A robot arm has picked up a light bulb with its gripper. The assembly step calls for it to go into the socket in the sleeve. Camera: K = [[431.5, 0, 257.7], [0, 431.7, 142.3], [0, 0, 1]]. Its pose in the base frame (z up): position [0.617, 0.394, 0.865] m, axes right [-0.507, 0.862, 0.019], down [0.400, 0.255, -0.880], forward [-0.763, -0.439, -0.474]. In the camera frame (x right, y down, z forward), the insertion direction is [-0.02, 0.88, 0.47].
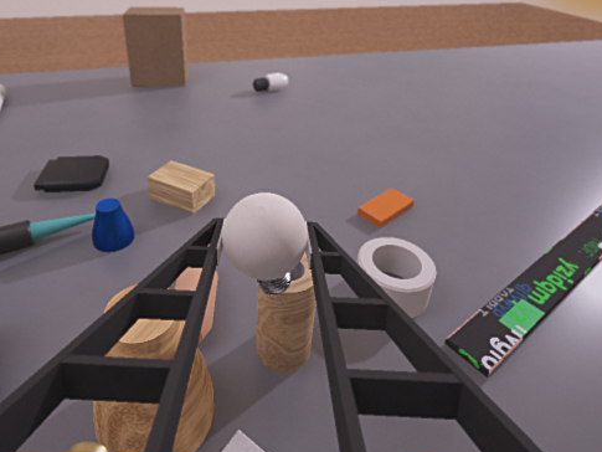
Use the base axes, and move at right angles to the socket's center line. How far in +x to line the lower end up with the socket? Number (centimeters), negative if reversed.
-1.7

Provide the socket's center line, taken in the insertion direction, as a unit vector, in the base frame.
[0.00, 0.00, -1.00]

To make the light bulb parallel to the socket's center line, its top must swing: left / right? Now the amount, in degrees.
right, 7 degrees

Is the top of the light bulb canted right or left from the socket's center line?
left

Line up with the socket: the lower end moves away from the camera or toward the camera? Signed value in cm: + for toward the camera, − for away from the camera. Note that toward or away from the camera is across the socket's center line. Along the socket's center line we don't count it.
-1.7

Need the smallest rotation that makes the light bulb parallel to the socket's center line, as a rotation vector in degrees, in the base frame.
[1, -19, 0]

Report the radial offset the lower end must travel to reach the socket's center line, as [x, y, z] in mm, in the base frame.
[-17.0, -2.6, 0.0]

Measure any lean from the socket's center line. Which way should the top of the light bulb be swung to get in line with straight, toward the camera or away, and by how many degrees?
Away from the camera, 17°

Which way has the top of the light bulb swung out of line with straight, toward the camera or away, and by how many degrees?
Toward the camera, 17°

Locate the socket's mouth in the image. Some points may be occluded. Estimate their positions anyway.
(288,268)

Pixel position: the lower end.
(274,279)

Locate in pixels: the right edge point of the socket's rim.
(304,270)

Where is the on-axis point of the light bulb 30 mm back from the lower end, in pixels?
(263,229)

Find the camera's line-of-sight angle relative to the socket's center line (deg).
46 degrees

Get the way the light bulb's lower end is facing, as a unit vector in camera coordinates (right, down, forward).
[0.14, 0.70, 0.70]

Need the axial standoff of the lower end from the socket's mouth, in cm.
1.1 cm

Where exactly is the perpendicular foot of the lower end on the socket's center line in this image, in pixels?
(290,247)

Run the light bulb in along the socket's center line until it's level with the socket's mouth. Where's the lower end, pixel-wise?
(273,301)
